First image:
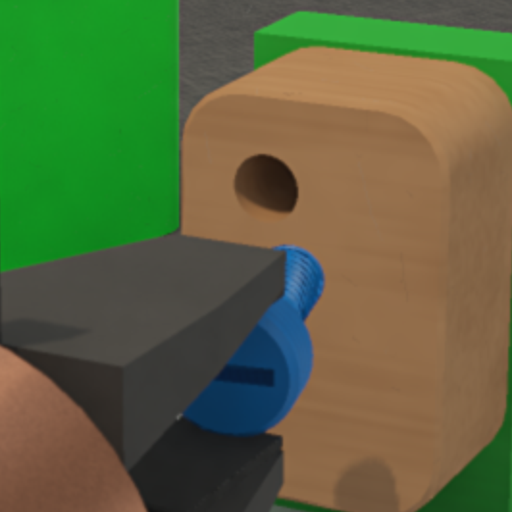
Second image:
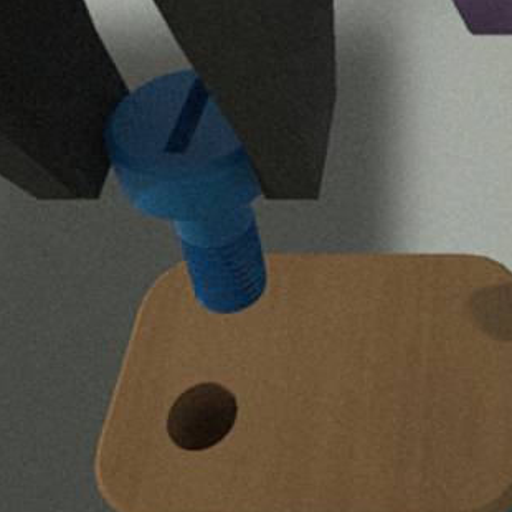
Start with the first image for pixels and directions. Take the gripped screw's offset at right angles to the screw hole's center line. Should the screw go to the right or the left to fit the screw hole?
It should go to the left.
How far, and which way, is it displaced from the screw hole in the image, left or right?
15 mm right
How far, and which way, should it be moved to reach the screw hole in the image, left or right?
15 mm left
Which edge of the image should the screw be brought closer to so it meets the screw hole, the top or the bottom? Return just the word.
top
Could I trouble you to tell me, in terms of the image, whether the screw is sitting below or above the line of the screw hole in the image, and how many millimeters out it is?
Below, 7 mm
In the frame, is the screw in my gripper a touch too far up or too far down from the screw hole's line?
down
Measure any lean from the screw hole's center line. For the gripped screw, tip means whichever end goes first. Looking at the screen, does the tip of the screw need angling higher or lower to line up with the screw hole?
Lower
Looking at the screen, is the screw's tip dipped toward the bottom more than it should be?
No
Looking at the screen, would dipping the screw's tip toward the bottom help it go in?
Yes
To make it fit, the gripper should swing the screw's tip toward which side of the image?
Right
